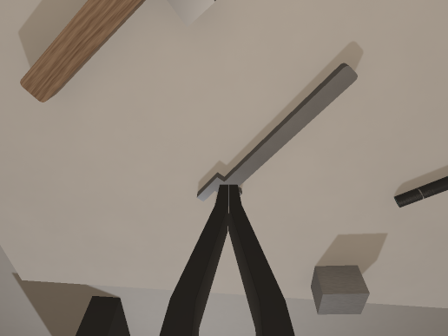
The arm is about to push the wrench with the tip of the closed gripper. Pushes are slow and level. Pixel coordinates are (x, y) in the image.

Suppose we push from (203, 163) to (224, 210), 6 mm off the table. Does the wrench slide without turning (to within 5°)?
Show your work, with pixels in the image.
In the image, it goes mostly down.
The center of mass is at (262, 152).
The push's line passes left of the center of mass.
Pushing down, left of the center of mass, turns it counterclockwise.
Answer: No
